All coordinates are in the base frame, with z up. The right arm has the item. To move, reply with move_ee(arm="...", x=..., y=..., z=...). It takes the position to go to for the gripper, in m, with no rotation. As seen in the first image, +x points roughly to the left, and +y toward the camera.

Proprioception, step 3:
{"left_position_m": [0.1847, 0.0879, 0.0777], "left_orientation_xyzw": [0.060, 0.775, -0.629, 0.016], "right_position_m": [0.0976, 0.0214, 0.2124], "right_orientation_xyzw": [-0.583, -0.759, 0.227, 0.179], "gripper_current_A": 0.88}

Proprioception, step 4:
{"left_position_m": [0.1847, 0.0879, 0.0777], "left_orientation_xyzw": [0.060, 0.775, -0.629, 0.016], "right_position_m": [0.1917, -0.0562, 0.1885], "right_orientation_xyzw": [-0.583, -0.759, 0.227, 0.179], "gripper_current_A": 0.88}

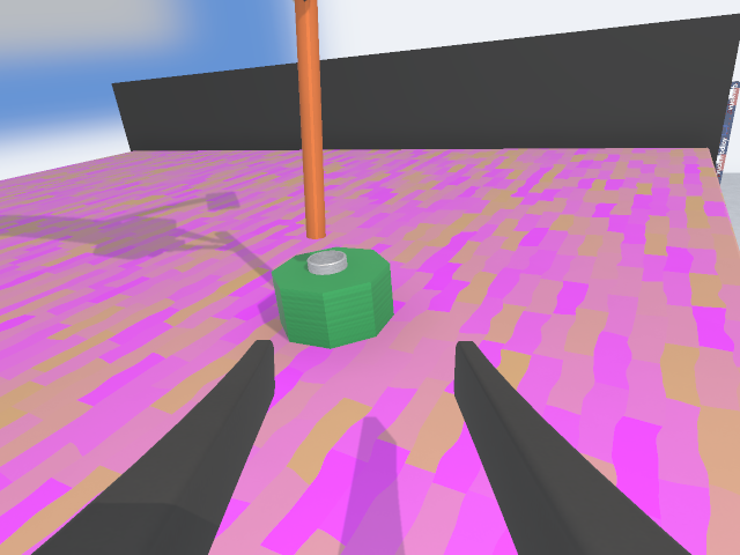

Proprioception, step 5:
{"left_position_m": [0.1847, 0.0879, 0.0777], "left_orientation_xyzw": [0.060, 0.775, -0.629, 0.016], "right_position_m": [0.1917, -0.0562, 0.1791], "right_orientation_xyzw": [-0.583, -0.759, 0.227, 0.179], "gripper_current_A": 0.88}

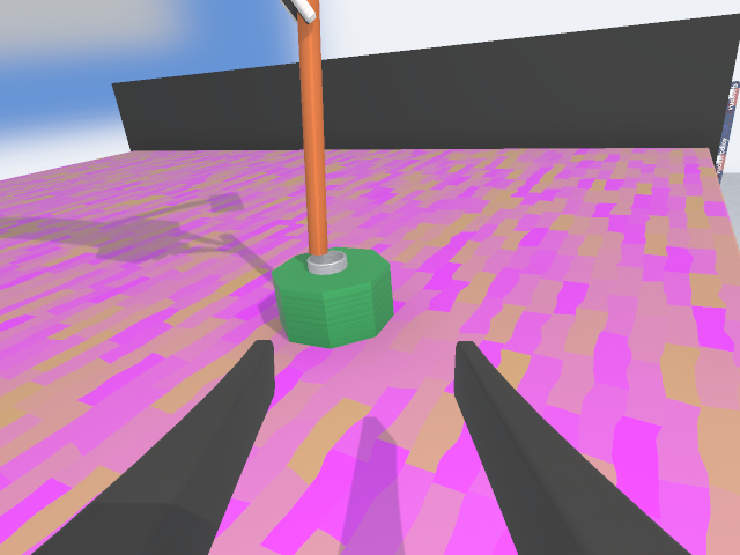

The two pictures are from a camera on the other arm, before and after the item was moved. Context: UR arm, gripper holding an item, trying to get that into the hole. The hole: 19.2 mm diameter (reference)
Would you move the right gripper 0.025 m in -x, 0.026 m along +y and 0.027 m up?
move_ee(arm="right", x=0.1667, y=-0.0302, z=0.2061)
